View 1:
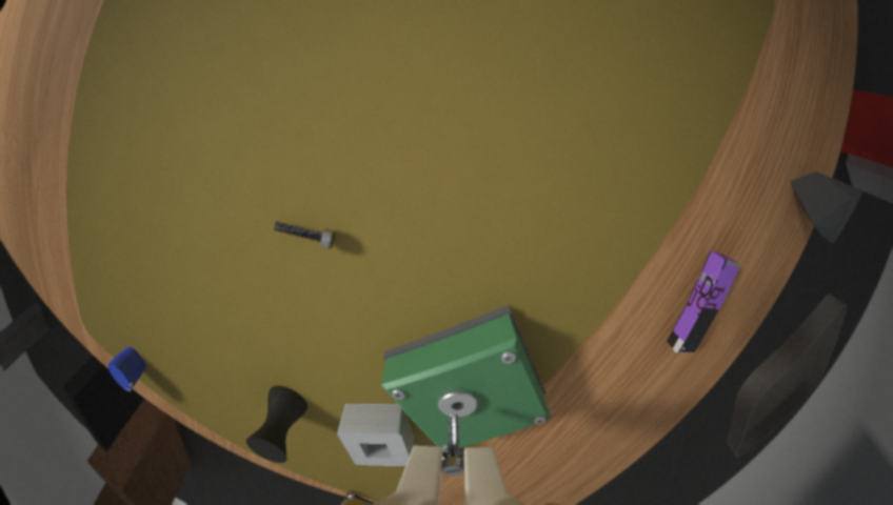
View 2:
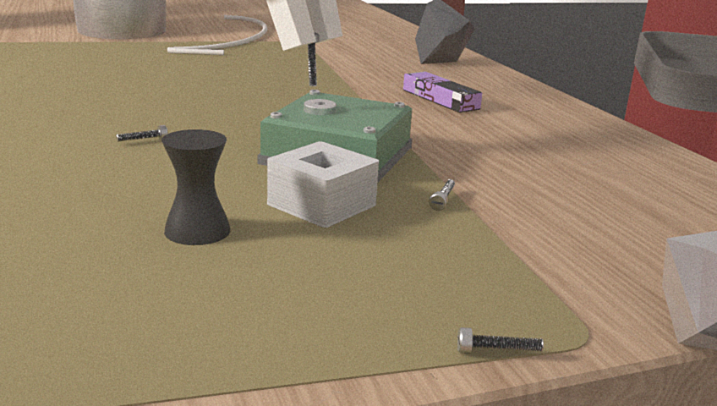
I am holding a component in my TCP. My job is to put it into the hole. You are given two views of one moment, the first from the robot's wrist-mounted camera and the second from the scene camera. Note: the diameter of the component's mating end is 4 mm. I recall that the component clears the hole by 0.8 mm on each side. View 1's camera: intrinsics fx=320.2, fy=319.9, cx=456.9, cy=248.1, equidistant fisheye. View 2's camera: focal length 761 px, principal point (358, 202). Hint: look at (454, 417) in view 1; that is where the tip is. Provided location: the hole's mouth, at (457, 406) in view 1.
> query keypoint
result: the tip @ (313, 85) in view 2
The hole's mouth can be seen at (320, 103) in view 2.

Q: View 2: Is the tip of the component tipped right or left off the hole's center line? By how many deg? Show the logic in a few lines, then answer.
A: Tip at (313, 85)
10 mm back along its center line: (312, 65)
If it were straight, that would be at (313, 65)
The difference has a component of 1.4 px left
At about 2.08 px/mm, that's 1.4 / 2.08 = 0.7 mm
Its back end leans asin(0.7 / 10) = 4° that way, so its tip points right
Answer: Right, 4°

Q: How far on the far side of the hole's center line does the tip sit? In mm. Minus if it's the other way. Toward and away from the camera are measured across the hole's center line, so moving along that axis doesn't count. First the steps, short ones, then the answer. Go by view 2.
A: View 2: tip at (313, 85), hole at (320, 103)
View 1: tip at (454, 417), hole at (457, 406)
Let g be the gap along the axis, d the offset away from view 2's camera, and s the offset to the right in view 2
s ≈ -3.7 mm
In view 2 it looks 8.5 mm out along the axis: 0.96 g + 0.27 d = 8.5
In view 1 it looks -1.8 mm across the axis (right is positive): 0.72 d + 0.69 s = -1.8
Solving: g = 8.6 mm, d = 1.0 mm
Answer: 1.0

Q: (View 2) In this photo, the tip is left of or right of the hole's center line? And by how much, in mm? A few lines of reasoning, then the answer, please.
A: Tip at (313, 85), hole at (320, 103)
Gap along the axis ≈ 8.5 mm
Pushed straight in, it lands at (312, 102)
Its miss has a component of 7.5 px left
Scale that way ≈ 2.04 px/mm
Offset = 7.5 / 2.04 = 3.7 mm
Answer: Left, 3.7 mm
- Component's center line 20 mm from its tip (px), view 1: (453, 459)
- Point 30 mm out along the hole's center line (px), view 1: (461, 468)
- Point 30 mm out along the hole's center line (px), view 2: (322, 42)
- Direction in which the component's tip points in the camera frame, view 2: [0.02, 0.92, 0.40]
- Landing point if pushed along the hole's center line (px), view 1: (453, 401)

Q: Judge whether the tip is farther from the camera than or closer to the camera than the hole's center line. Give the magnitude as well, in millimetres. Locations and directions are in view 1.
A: Closer, 3.4 mm

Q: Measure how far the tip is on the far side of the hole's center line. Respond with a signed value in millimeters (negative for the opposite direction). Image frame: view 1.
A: -3.4

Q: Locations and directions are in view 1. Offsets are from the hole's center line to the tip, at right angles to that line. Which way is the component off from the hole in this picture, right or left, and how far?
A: Left, 1.8 mm
